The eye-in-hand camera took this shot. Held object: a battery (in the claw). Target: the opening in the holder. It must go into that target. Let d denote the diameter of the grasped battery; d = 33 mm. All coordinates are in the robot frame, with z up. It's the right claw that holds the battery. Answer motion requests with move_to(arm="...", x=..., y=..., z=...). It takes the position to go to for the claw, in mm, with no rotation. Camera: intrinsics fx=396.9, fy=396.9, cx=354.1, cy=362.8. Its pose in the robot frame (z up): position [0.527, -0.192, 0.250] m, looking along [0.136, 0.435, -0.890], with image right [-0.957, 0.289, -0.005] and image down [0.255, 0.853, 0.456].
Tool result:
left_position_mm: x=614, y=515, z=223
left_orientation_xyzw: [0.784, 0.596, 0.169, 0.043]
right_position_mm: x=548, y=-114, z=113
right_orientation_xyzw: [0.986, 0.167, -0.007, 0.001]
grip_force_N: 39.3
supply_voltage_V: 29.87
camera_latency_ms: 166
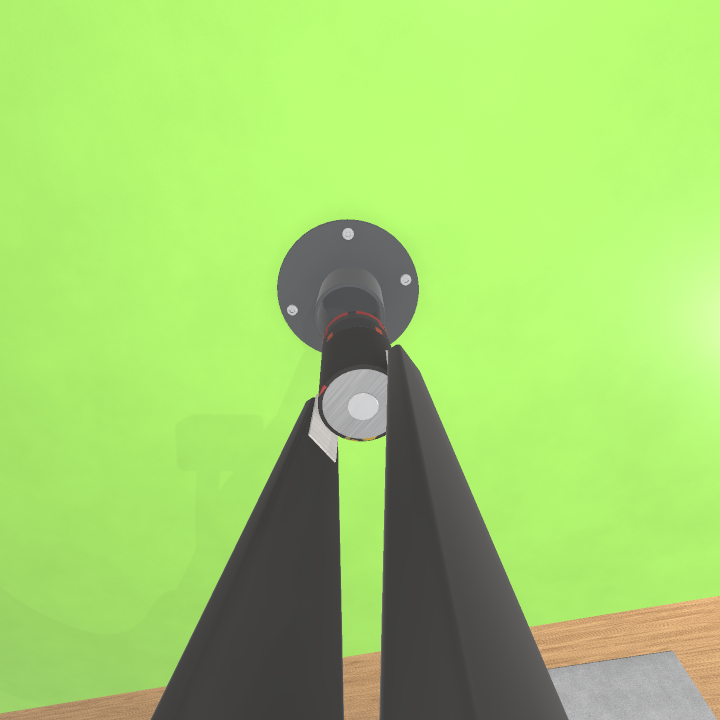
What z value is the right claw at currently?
113 mm

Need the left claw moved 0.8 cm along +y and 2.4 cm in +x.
move_to(arm="left", x=638, y=523, z=223)

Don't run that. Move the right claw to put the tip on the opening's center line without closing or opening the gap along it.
move_to(arm="right", x=550, y=-118, z=113)
